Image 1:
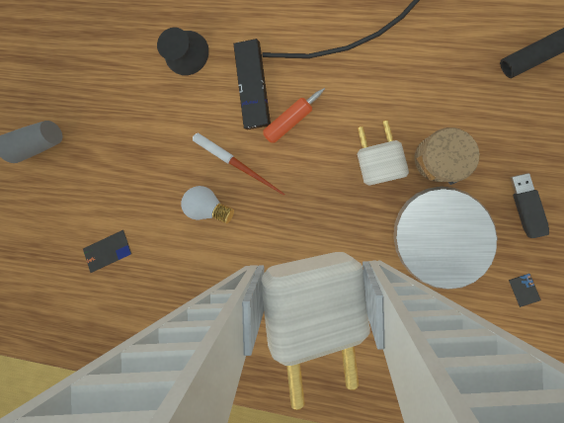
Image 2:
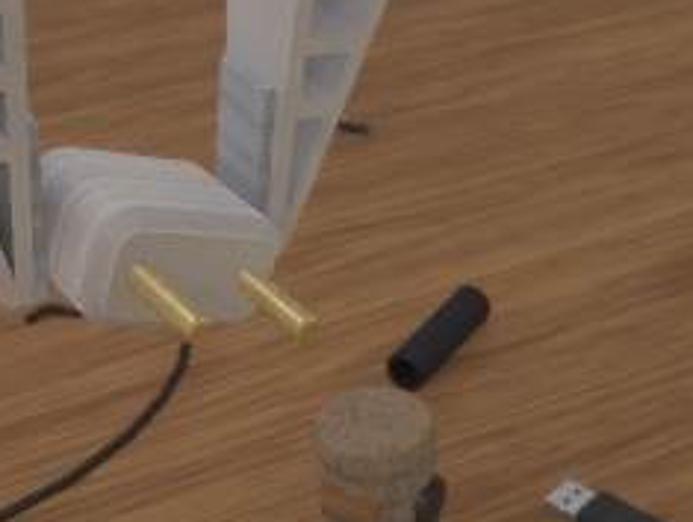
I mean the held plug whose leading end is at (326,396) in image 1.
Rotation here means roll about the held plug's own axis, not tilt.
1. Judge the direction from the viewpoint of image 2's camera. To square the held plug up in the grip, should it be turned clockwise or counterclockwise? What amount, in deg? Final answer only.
17 degrees counterclockwise
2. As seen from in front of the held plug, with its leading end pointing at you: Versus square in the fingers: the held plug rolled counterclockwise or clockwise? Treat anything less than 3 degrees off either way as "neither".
Clockwise
